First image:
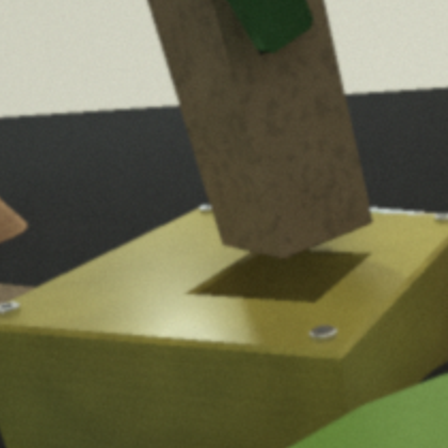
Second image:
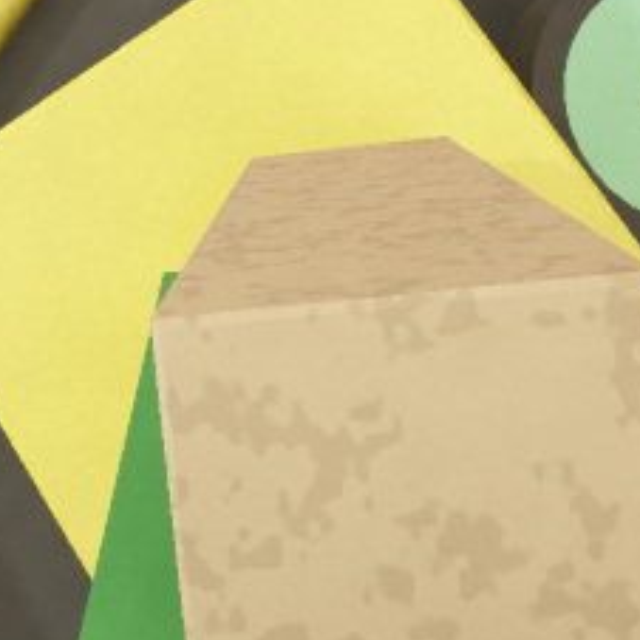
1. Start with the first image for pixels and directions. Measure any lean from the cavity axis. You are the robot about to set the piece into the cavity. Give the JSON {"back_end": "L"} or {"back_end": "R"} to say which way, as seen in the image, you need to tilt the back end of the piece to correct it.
{"back_end": "R"}
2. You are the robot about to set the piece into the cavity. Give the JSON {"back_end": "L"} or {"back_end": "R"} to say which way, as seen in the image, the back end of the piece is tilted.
{"back_end": "L"}
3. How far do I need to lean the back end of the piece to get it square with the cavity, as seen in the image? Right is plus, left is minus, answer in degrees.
5.4°
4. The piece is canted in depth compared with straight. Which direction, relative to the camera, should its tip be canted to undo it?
Away from the camera
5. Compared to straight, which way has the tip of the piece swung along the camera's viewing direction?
Toward the camera
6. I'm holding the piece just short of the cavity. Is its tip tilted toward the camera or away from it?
Toward the camera.
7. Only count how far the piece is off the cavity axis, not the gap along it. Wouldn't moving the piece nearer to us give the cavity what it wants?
Yes
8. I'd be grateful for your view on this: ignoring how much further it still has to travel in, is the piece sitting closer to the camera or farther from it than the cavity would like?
farther
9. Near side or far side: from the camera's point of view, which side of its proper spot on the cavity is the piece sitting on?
Far side
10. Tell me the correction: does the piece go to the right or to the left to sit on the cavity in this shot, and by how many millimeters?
To the left, 4 millimeters
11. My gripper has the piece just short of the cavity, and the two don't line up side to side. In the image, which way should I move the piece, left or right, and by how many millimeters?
Left, 4 mm
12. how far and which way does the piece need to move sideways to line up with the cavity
4 mm left
